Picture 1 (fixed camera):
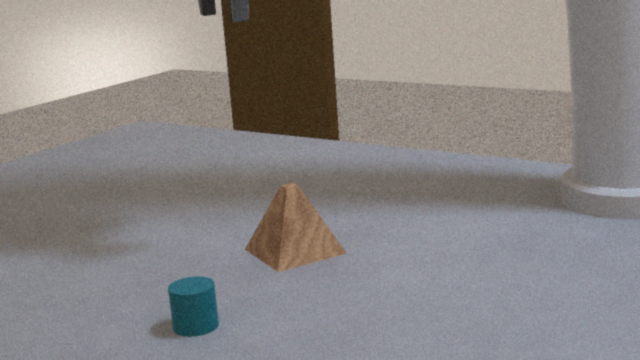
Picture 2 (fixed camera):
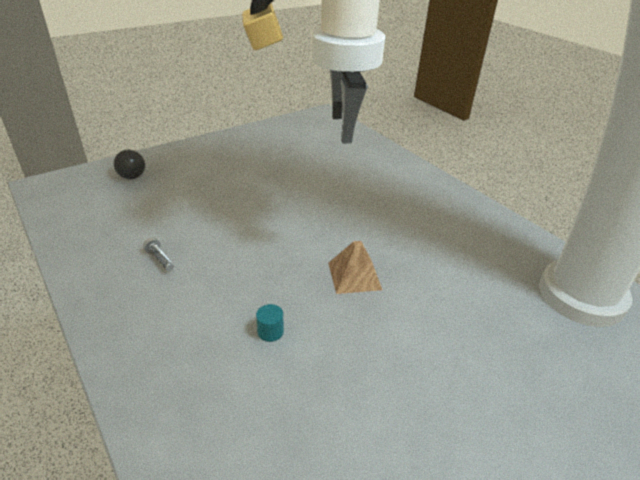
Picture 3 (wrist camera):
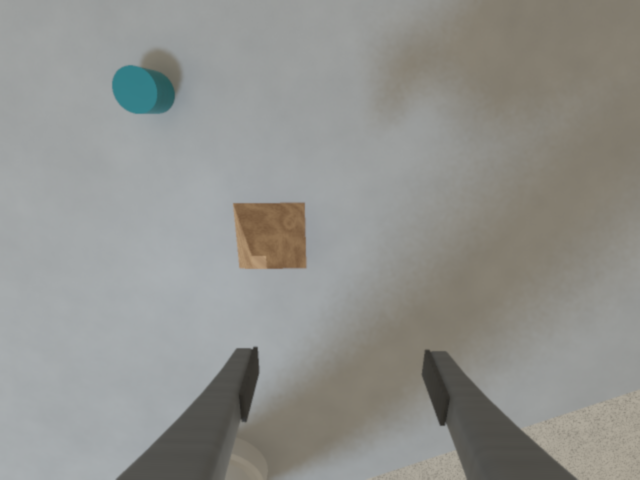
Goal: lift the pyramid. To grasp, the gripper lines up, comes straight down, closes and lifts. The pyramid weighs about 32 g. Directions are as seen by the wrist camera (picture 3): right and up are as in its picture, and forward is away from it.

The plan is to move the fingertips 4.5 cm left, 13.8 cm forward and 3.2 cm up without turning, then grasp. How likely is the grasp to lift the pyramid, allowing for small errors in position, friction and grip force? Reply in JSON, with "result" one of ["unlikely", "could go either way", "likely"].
{"result": "likely"}
